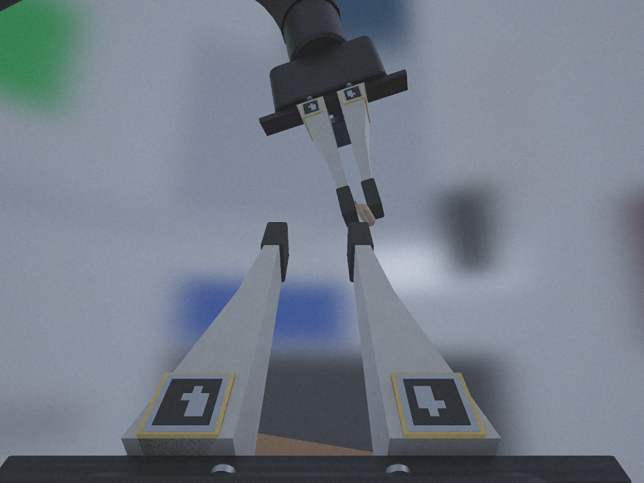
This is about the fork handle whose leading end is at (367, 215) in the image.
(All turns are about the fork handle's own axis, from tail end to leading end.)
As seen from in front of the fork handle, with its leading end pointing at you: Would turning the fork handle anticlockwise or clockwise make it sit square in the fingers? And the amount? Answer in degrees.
clockwise, 14°
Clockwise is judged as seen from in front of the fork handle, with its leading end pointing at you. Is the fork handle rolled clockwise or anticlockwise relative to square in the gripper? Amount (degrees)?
anticlockwise, 14°
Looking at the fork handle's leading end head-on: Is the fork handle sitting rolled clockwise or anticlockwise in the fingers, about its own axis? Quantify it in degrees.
anticlockwise, 14°
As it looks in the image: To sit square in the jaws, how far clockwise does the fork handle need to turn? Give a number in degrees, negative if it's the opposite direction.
14
